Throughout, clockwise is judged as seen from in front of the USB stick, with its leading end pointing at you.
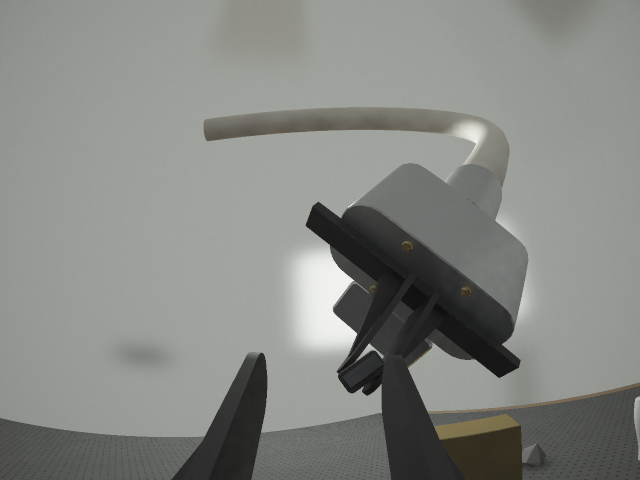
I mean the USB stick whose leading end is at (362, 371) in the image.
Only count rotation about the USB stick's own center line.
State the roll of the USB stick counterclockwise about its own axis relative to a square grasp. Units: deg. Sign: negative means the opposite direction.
-15
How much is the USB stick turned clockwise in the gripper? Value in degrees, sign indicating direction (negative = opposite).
15
